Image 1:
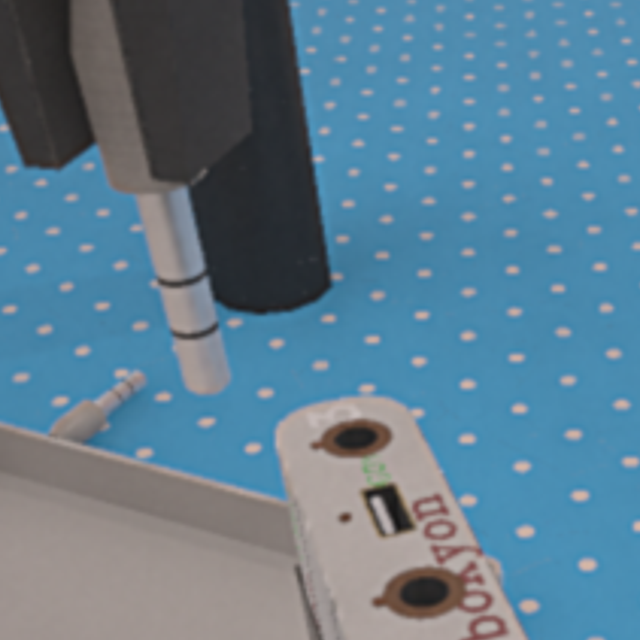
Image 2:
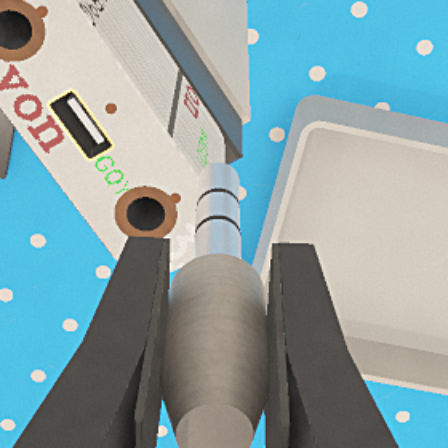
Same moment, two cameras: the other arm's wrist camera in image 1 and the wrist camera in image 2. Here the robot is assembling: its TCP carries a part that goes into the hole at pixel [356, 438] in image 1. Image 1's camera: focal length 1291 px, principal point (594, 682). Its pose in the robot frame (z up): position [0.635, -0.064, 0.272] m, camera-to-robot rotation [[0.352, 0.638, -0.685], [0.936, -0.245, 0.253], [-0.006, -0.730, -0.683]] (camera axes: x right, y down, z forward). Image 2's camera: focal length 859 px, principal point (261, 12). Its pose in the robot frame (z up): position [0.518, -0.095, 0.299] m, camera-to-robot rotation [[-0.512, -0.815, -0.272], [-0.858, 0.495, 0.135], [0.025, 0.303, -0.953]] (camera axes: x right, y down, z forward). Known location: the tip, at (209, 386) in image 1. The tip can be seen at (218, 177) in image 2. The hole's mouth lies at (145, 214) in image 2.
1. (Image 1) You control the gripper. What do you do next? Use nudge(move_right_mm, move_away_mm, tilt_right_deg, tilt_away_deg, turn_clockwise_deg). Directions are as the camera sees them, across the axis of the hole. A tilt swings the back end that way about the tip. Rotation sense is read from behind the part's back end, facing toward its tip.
nudge(19.8, 9.1, 1, 0, 0)
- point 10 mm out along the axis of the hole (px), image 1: (347, 382)
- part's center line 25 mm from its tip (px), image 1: (166, 214)
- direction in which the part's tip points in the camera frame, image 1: [0.02, 0.73, 0.68]
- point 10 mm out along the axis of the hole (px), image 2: (139, 244)
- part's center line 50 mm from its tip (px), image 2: (214, 415)
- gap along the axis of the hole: 18 mm
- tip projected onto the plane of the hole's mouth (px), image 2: (220, 129)
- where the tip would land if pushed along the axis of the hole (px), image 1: (233, 489)
